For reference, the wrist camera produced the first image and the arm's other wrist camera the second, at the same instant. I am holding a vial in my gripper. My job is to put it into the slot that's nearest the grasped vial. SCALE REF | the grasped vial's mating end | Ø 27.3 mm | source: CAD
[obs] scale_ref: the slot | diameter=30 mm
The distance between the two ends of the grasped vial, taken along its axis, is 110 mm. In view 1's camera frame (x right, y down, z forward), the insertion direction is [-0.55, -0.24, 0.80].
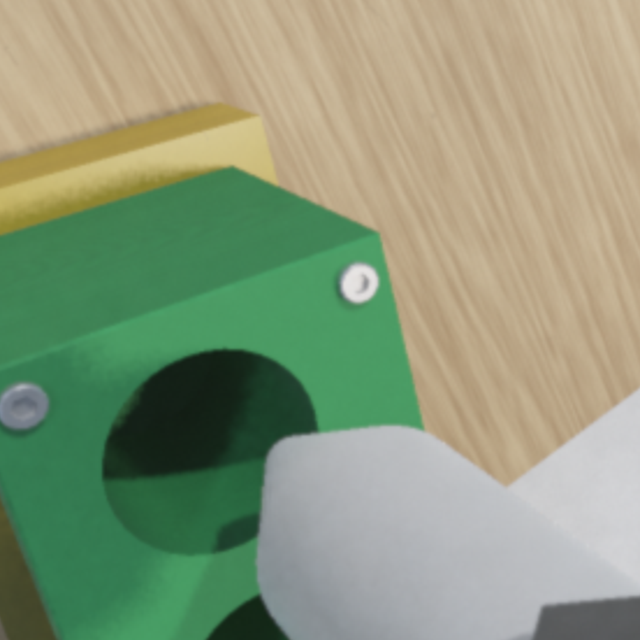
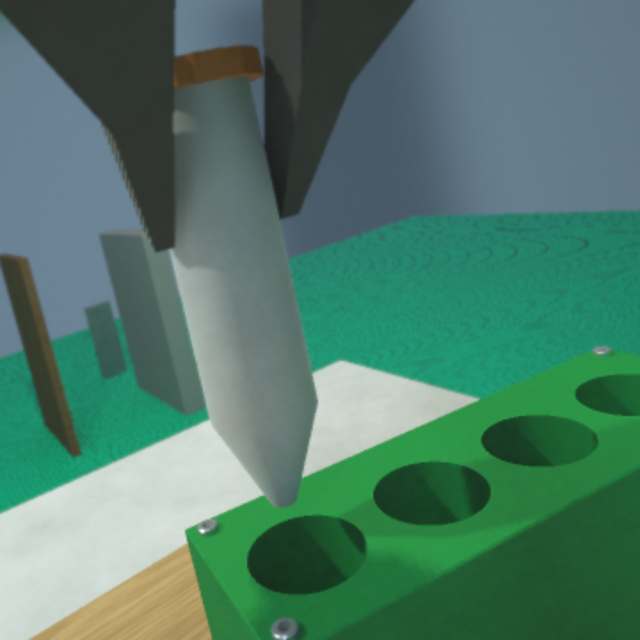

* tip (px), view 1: (290, 461)
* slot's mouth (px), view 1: (215, 453)
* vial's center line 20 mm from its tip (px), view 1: (354, 522)
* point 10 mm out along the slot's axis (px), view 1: (239, 480)
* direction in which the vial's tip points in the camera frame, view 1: [-0.55, -0.24, 0.80]
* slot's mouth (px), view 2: (306, 551)
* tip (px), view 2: (284, 499)
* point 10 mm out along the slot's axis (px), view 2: (297, 514)
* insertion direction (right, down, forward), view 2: [0.23, 0.96, 0.13]
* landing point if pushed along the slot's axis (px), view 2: (292, 537)
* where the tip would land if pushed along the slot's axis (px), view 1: (262, 433)
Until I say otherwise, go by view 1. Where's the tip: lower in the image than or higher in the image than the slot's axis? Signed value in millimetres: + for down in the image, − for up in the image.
-1
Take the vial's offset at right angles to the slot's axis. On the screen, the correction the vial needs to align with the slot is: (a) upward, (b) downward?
(b) downward
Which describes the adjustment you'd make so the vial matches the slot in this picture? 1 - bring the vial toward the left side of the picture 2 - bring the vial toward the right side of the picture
1
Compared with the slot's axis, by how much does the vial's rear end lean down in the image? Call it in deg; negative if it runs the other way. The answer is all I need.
0
